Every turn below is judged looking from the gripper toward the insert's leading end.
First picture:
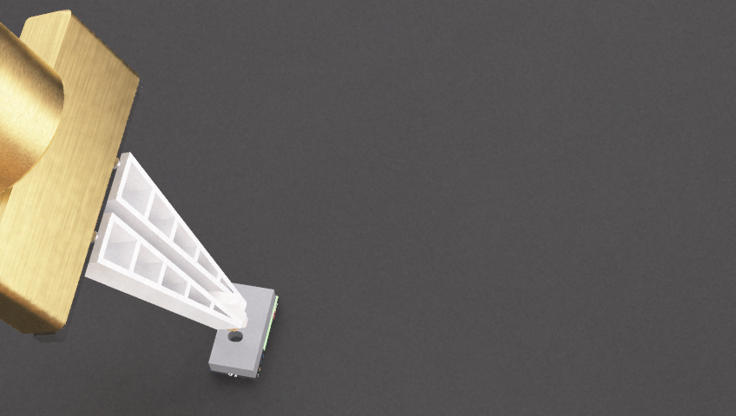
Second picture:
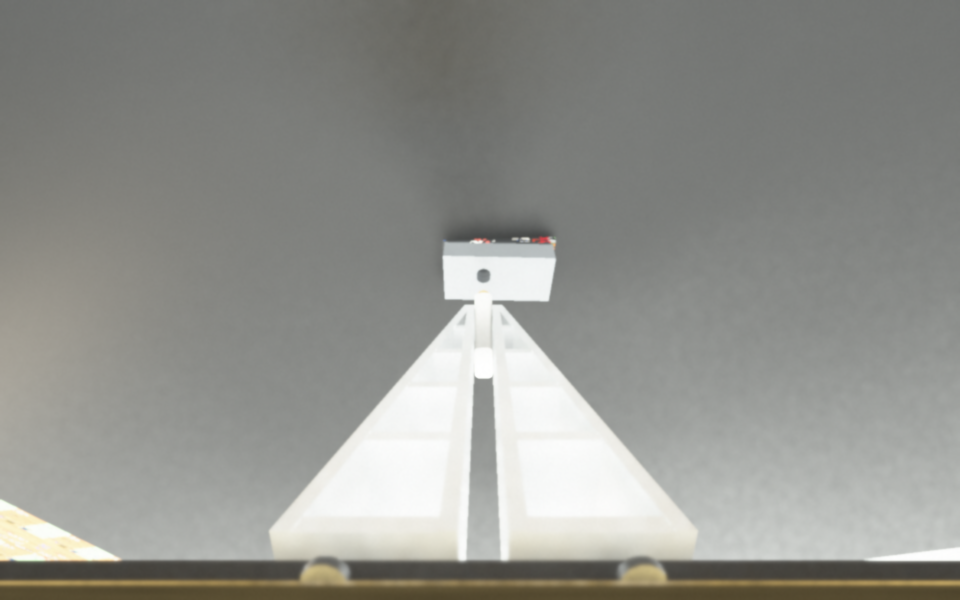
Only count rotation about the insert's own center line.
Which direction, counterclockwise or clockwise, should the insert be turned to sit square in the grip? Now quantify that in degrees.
Clockwise, 1.0°
